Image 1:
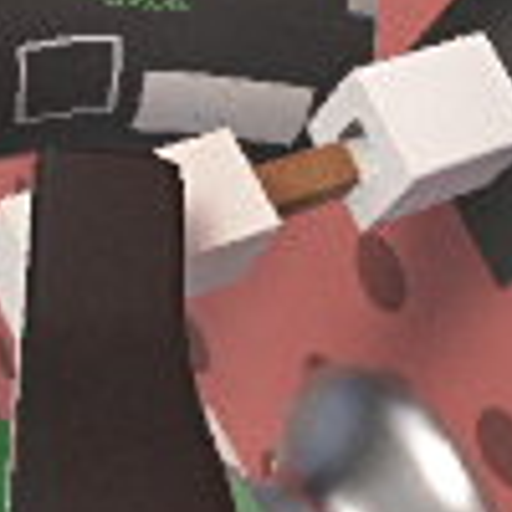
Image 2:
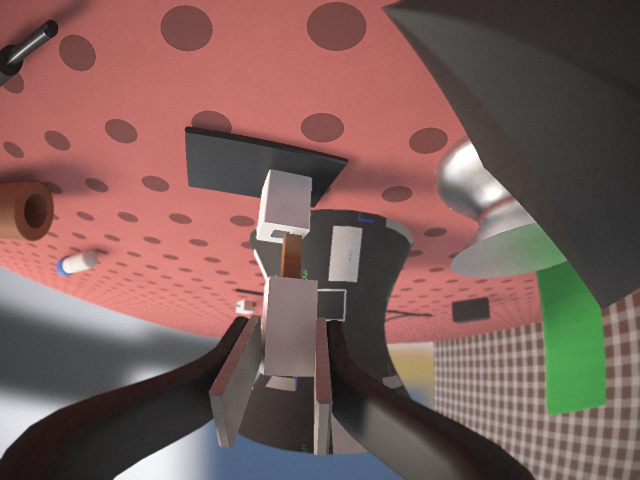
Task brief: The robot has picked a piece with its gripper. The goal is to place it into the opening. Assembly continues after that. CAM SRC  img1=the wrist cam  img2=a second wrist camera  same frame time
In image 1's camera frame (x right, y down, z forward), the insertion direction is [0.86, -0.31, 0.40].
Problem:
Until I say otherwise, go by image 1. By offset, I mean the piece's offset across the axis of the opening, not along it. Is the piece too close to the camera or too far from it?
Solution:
Too far

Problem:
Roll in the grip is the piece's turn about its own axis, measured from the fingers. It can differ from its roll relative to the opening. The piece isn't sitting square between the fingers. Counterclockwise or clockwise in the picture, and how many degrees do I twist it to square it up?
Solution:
Counterclockwise, 15°

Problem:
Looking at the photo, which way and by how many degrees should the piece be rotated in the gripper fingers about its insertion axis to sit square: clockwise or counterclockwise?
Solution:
counterclockwise, 15°

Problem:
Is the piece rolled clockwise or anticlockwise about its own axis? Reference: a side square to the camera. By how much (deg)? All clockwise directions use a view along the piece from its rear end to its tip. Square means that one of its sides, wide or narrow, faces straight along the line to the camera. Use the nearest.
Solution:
Can't tell exactly from this view: somewhere between 5 degrees clockwise and 42 degrees anticlockwise. I'd look again from closer, or from another side.
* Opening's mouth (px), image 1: (357, 152)
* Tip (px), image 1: (344, 167)
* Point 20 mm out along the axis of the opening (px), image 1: (185, 210)
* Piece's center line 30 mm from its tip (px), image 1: (79, 258)
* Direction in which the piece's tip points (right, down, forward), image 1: [0.86, -0.31, 0.40]
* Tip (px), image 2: (292, 237)
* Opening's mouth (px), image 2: (281, 234)
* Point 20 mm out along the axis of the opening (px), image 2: (277, 306)
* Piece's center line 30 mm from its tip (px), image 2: (287, 347)
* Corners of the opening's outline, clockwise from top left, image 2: (274, 229), (293, 232), (288, 239), (270, 236)
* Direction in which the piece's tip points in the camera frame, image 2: [0.02, -0.93, 0.37]
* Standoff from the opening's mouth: 0 mm
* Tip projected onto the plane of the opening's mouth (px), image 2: (292, 236)
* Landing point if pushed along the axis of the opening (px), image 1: (346, 167)
